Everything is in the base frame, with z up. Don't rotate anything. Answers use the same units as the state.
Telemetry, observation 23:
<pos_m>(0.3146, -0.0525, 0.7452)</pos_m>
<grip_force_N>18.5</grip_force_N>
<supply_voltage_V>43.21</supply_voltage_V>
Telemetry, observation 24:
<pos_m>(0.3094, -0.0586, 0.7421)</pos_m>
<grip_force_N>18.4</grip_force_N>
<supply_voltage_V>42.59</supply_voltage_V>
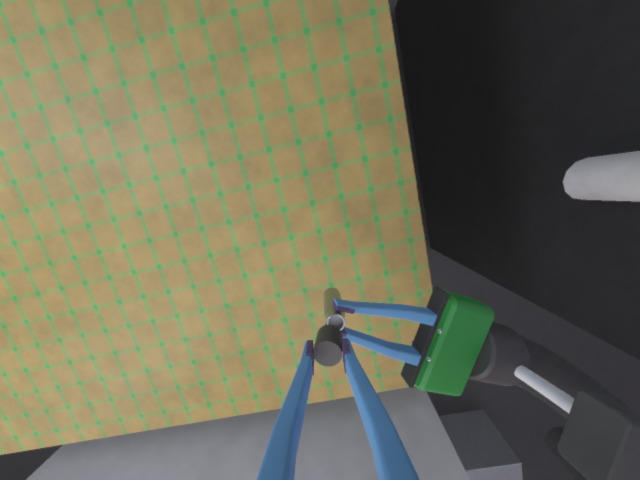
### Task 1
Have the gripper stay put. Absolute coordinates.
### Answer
(0.3094, -0.0586, 0.7421)
